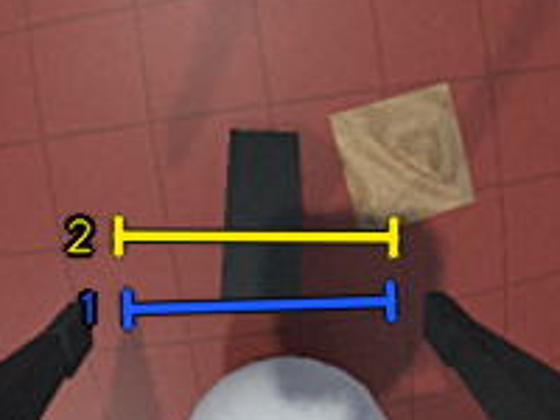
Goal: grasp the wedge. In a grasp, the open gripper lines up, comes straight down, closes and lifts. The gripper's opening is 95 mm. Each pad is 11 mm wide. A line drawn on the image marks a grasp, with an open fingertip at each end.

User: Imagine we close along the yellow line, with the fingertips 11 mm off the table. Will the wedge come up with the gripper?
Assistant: Yes
